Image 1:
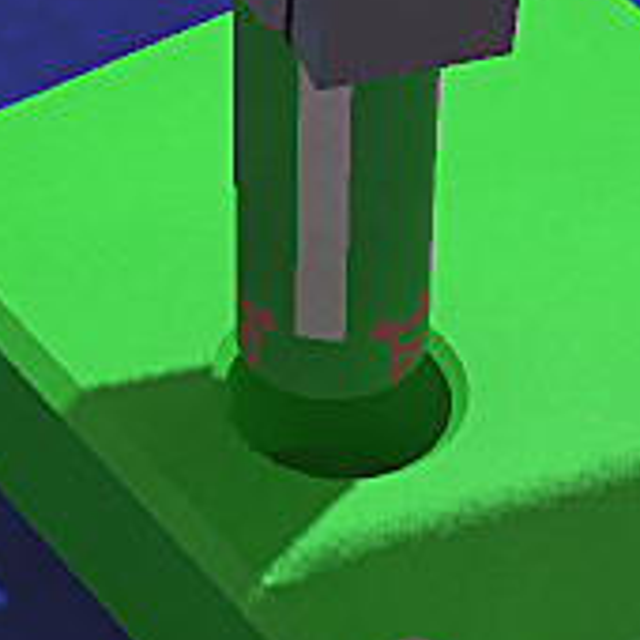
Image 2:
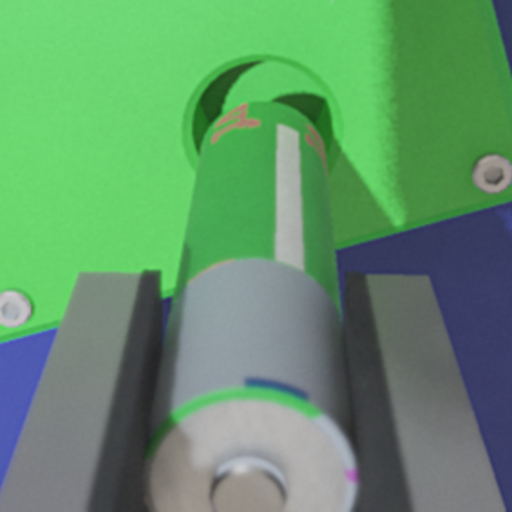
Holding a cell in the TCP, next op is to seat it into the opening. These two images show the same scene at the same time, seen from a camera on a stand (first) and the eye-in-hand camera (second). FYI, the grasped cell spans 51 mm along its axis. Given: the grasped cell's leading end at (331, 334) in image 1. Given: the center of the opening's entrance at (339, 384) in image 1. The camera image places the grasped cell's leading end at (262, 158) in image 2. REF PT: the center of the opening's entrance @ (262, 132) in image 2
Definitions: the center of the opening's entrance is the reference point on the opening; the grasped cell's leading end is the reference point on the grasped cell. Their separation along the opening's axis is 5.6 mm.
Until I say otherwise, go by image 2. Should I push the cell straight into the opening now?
Not yet. Tilt the cell's back end 2.6° towards the camera, pivoting on its leading end. Move the cell 1.0 mm towards the camera. Then push it straight in.
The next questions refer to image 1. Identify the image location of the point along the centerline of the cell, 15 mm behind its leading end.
(334, 182)
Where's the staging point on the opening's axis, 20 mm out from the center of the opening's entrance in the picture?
(357, 187)
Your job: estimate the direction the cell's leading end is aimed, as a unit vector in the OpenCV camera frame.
[0.04, 0.78, 0.63]
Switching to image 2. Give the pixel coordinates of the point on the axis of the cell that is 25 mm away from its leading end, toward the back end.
(257, 277)
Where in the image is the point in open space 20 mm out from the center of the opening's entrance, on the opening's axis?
(263, 204)
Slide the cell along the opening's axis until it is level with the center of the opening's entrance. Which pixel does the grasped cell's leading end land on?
(262, 140)
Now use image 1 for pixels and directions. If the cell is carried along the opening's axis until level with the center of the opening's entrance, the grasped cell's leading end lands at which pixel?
(326, 387)
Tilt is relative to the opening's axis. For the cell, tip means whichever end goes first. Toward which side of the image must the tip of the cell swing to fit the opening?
Left
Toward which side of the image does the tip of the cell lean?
Right
